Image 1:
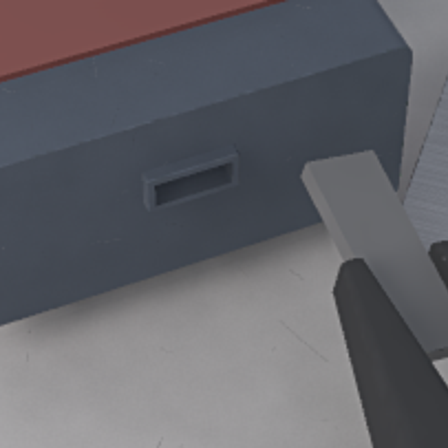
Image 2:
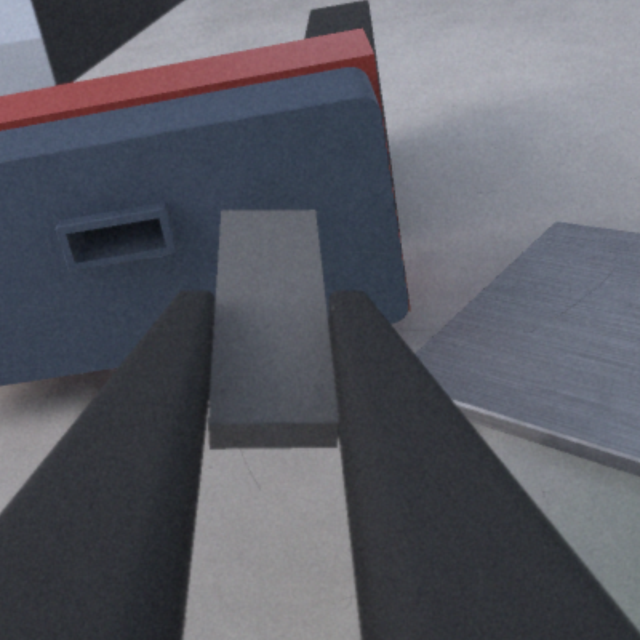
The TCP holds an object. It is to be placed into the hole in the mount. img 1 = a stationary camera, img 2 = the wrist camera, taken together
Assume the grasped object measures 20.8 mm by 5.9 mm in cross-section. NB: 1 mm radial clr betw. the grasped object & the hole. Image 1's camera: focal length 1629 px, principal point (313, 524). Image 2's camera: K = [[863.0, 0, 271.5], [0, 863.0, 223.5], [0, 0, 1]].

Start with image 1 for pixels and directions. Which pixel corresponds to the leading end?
(336, 162)
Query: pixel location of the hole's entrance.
(194, 183)
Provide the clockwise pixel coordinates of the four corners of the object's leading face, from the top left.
(306, 162), (372, 149), (366, 163), (300, 176)
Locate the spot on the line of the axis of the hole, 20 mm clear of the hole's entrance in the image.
(223, 235)
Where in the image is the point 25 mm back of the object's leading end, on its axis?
(374, 235)
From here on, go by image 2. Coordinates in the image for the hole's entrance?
(116, 240)
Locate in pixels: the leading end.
(268, 221)
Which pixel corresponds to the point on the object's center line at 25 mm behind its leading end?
(270, 288)
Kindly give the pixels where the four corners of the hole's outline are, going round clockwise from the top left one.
(65, 234), (158, 217), (166, 247), (74, 263)
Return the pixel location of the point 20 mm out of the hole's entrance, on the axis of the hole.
(100, 279)
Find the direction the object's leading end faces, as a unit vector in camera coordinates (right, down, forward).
[-0.02, -0.54, 0.84]
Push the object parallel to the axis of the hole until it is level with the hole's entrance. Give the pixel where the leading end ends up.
(268, 203)
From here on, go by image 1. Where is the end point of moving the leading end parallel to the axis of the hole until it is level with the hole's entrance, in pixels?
(320, 137)
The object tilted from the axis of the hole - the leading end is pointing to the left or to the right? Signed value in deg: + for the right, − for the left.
3.6
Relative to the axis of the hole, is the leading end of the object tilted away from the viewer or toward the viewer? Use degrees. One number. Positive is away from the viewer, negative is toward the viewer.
-8.3
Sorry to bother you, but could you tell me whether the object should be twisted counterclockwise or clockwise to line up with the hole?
Counterclockwise
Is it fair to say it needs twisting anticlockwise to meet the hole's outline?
Yes
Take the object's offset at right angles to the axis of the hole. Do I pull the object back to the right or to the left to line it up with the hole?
left
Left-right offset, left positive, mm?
-36.1 mm
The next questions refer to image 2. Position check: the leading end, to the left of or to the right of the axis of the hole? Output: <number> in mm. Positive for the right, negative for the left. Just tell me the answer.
33.0
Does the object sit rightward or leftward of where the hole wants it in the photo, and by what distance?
Rightward, 33.0 mm
